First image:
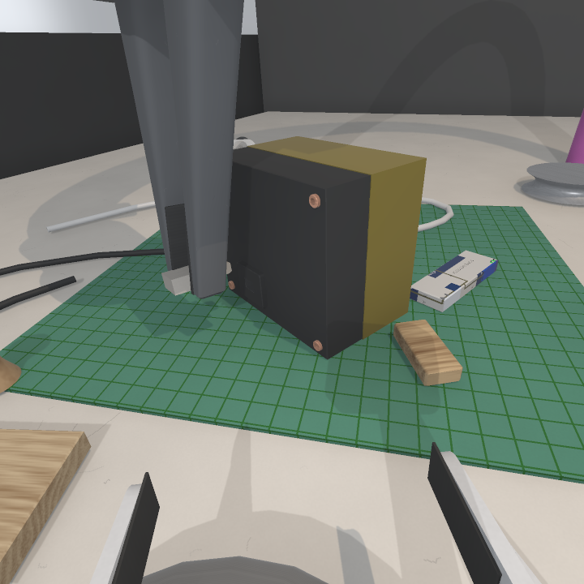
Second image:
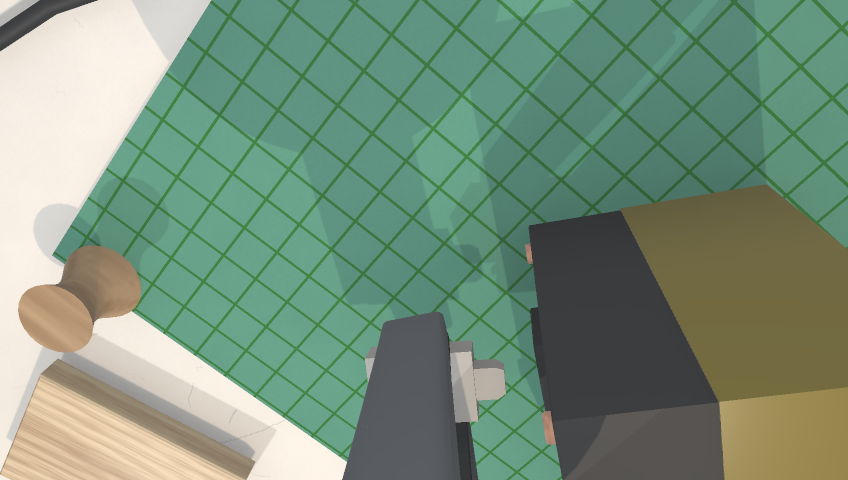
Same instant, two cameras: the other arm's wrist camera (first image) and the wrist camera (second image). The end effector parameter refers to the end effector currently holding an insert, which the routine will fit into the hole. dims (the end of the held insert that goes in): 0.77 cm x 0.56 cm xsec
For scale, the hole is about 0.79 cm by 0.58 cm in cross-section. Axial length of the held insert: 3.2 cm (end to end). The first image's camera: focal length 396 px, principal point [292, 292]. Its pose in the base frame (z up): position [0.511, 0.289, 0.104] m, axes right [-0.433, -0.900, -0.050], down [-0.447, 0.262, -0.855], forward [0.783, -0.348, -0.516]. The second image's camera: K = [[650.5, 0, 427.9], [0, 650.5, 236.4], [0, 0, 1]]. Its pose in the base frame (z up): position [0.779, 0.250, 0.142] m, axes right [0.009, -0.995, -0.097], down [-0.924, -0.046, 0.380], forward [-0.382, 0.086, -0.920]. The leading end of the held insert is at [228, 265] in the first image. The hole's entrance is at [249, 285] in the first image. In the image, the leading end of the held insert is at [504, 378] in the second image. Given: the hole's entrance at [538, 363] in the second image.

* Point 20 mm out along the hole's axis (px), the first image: [216, 298]
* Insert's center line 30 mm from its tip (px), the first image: [171, 283]
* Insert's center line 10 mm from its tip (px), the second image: [462, 380]
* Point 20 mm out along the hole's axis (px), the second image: [460, 373]
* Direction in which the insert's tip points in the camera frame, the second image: [0.99, -0.09, -0.12]
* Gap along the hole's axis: 7.7 mm
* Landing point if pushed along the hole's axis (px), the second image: [537, 374]
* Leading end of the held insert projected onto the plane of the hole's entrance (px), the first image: [241, 261]
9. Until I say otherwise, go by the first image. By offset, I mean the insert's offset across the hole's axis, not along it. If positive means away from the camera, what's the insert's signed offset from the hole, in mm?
-2.0 mm
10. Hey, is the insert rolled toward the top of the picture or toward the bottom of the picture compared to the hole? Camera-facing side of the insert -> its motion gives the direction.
Up
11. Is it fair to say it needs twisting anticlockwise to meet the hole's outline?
No
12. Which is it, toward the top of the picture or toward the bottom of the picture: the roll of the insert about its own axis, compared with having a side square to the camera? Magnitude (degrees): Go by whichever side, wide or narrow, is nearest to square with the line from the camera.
Hard to tell from this view: probably between 4 degrees down and 36 degrees down. A closer look or another angle would help.
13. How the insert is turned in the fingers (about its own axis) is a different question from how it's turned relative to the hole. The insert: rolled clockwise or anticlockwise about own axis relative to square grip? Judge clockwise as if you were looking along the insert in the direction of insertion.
Anticlockwise
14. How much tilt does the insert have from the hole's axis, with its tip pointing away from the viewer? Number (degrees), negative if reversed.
-4
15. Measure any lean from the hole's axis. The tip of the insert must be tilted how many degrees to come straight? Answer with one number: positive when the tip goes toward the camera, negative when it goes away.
-4°
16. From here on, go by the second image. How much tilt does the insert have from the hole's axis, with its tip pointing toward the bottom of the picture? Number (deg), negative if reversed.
4
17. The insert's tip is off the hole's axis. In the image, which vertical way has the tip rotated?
Down
